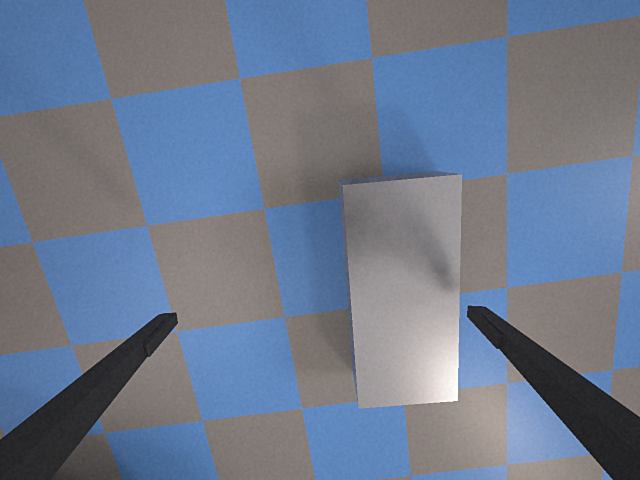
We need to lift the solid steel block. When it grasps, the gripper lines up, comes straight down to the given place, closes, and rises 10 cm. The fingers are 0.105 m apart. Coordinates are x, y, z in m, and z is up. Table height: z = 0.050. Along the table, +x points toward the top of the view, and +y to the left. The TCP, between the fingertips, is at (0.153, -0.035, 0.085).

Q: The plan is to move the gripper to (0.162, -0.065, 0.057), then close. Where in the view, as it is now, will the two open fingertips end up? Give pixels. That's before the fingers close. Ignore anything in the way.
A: (270, 266) and (508, 261)

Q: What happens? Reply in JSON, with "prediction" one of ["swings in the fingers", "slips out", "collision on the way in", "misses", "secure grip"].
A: {"prediction": "secure grip"}
